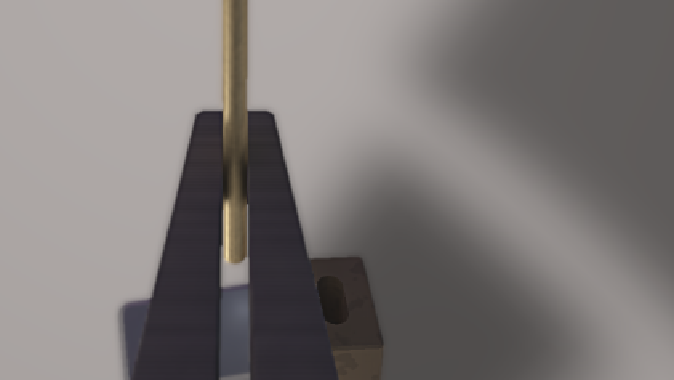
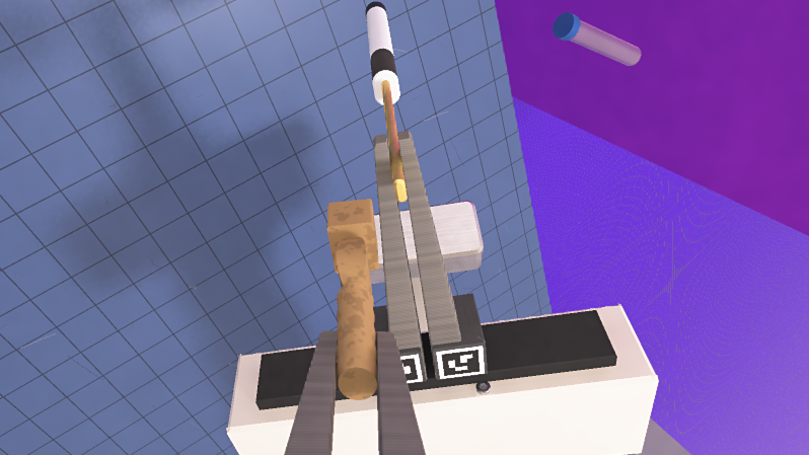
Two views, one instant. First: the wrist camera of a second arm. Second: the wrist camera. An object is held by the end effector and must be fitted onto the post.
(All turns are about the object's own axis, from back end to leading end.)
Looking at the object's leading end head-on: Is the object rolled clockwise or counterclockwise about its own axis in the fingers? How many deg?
7° clockwise
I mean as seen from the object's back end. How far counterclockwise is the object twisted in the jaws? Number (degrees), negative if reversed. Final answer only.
+7
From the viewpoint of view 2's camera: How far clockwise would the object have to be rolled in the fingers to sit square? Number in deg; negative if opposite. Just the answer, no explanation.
+7
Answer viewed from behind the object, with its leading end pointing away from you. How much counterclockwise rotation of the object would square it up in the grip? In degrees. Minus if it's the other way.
-7
